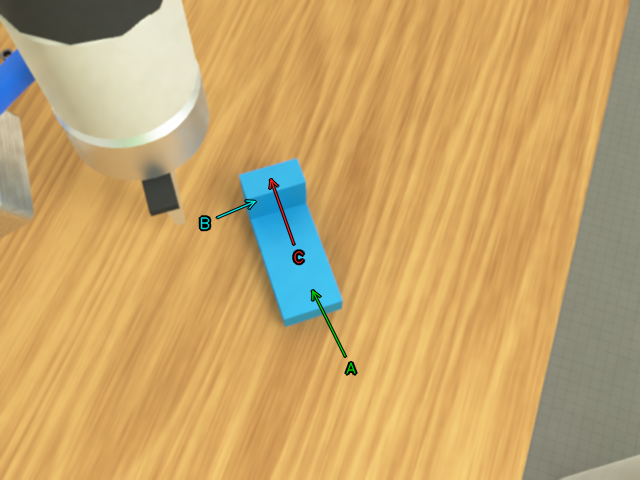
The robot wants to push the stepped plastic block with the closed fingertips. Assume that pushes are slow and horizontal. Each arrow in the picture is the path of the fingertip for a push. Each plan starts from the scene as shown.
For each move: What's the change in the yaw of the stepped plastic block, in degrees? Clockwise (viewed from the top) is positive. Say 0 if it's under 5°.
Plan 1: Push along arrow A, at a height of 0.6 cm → 0
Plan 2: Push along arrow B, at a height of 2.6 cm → 10
